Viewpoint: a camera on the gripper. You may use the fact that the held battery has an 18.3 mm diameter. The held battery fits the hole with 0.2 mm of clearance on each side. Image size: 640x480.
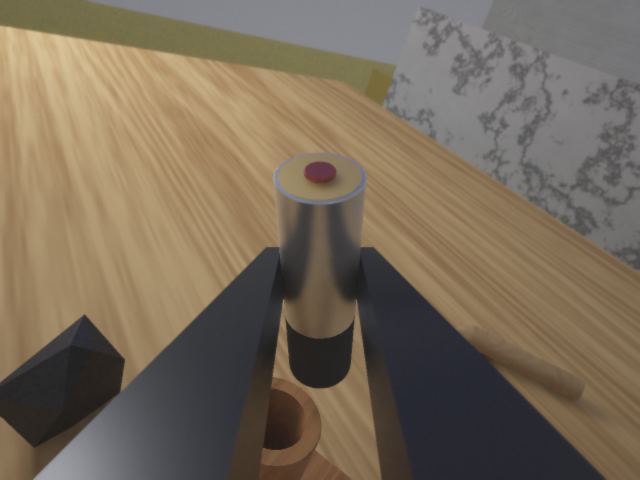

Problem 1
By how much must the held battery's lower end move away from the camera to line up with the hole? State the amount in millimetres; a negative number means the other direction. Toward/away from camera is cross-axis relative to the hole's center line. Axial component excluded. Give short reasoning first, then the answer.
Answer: Leading end at x=320, y=361, hole at x=273, y=417
Gap along the axis ≈ 8.5 mm
Pushed straight in, it lands at x=312, y=379
Its miss has a component of 50.0 px further from the camera
Scale that way ≈ 2.85 px/mm
Offset = 50.0 / 2.85 = 17.5 mm
Final answer: -17.5
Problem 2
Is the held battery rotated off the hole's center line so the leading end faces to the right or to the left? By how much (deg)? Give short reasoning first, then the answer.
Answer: Leading end at x=320, y=361
50 mm back along its center line: x=320, y=232
If it were straight, that would be at x=378, y=220
The difference has a component of 48.8 px to the left
At about 4.39 px/mm, that's 48.8 / 4.39 = 11.1 mm
Its rear end leans asin(11.1 / 50) = 13° that way, so its leading end points to the right
Final answer: Right, 13°
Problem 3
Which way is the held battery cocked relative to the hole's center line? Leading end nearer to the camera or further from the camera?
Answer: Further
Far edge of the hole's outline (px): x=284, y=391
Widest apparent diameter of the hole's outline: 68 px
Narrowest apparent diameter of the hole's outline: 60 px
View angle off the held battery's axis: 33°
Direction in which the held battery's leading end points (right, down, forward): [0.00, 0.75, 0.66]
